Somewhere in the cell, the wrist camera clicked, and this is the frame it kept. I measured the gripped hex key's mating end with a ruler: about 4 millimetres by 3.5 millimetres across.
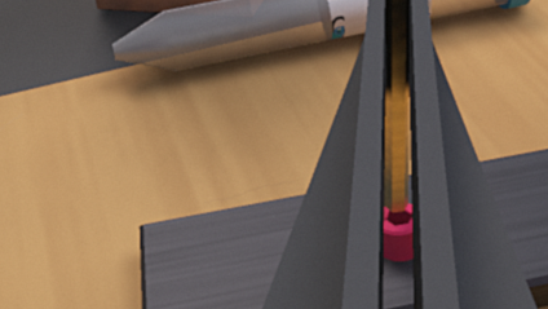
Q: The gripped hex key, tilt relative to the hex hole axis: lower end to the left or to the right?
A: left

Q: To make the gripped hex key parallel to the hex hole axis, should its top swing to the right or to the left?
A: left

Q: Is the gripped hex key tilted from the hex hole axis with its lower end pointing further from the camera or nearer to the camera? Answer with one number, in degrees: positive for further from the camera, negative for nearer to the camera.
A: -1

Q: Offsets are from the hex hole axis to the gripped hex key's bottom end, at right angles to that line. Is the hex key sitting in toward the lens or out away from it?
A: out

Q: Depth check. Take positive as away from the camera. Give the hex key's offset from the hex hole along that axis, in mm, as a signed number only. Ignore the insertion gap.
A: +1.1
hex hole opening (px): (399, 216)
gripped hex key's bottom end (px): (396, 206)
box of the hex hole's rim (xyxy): [386, 208, 411, 225]
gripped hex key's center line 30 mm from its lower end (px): (396, 45)
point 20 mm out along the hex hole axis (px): (392, 114)
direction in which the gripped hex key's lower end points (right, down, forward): [0.00, 0.89, 0.46]
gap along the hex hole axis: 1.3 mm
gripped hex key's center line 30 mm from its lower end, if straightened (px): (386, 47)
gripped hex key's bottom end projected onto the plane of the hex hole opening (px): (396, 212)
